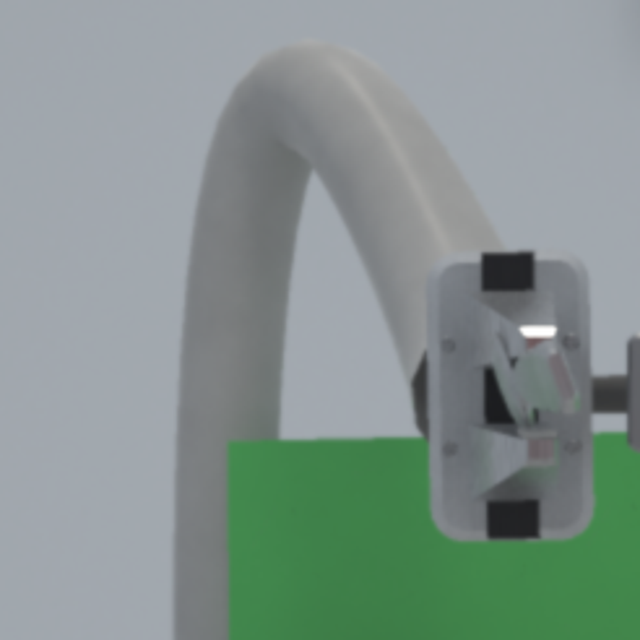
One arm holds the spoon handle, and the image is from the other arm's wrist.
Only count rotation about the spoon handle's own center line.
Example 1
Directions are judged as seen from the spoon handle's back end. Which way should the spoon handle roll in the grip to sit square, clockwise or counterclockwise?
counterclockwise
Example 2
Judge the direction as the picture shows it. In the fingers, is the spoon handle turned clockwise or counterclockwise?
counterclockwise
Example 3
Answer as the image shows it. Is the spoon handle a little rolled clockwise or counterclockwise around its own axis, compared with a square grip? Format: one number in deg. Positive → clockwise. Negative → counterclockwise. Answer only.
-18.7
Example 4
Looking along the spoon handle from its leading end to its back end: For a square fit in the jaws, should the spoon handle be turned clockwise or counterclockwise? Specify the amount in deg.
clockwise, 18.7°
